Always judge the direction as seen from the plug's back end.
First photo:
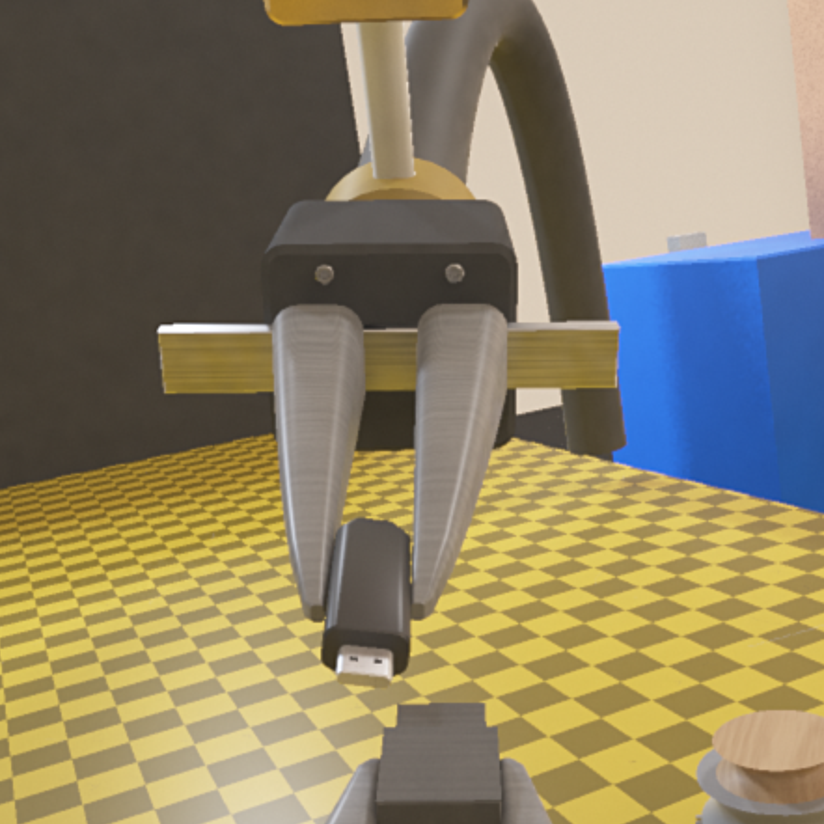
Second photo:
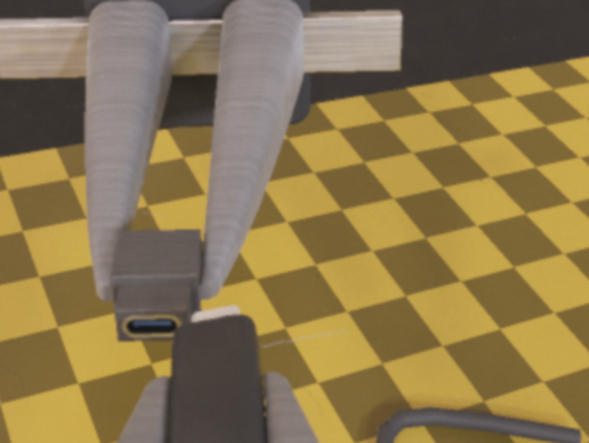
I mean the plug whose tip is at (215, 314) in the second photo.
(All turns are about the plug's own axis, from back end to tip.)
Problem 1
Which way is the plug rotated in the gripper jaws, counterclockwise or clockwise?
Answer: counterclockwise
